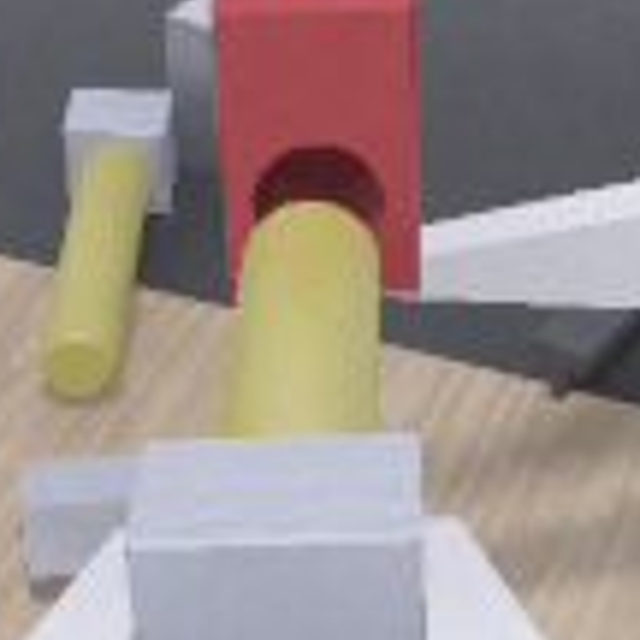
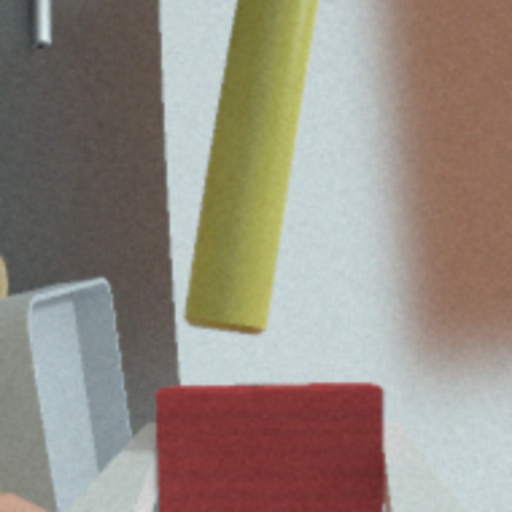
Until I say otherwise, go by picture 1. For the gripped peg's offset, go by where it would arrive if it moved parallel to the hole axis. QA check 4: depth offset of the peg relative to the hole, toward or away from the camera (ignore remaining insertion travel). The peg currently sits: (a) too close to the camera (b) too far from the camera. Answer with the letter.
b
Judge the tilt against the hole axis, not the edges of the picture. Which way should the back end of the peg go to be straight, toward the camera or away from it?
Away from the camera, by 9.2°.
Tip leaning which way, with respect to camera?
Away from the camera.
